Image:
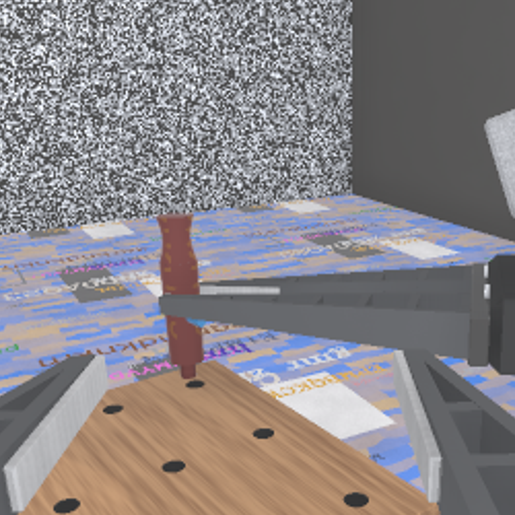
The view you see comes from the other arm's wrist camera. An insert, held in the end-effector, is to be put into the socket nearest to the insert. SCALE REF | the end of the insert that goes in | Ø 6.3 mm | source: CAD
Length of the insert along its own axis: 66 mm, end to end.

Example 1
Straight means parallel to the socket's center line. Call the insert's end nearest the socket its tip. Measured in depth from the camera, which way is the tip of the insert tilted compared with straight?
Toward the camera
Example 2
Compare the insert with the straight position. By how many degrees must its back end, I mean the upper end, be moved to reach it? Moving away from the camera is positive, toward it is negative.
-5°
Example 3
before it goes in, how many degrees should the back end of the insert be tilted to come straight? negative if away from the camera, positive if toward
+5°
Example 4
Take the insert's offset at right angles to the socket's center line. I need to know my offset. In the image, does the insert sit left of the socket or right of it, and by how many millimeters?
Left of it, 2.4 mm
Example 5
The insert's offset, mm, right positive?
-2.4 mm
